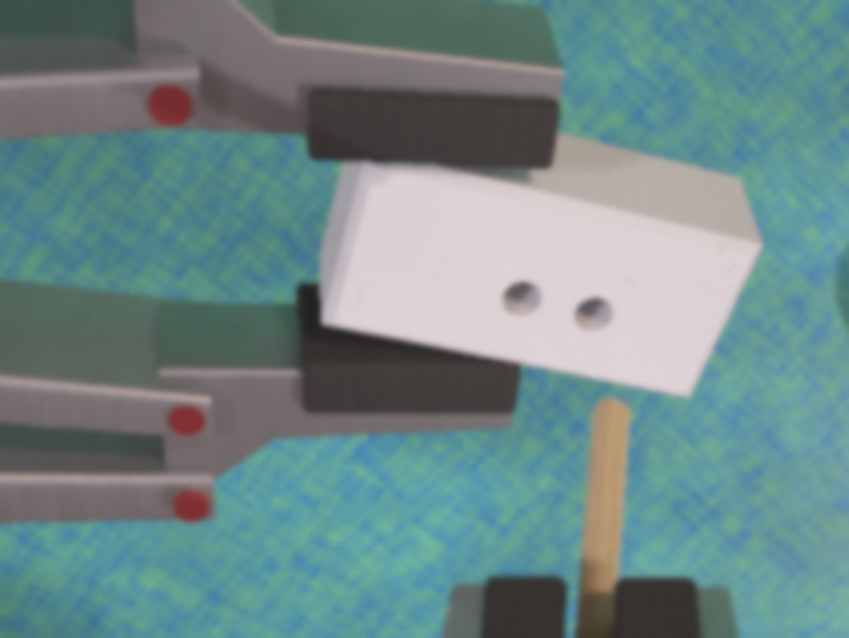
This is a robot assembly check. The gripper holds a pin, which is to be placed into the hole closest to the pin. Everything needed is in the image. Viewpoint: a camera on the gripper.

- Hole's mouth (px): (593, 314)
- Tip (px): (611, 412)
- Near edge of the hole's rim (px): (590, 298)
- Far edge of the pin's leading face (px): (614, 425)
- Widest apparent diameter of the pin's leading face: 36 px
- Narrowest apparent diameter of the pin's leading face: 26 px
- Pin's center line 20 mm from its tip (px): (601, 543)
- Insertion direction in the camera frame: [-0.12, -0.76, 0.64]
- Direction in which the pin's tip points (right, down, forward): [0.07, -0.81, 0.58]
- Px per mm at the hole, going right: 8.1
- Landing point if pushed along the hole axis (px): (588, 305)

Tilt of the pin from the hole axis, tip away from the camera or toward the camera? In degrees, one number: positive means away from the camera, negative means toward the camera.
-2.4

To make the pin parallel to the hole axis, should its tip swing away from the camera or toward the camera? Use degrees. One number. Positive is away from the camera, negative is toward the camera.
+2.4

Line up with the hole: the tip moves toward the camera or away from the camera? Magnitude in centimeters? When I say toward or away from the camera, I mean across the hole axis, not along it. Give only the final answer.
Away, 0.15 cm
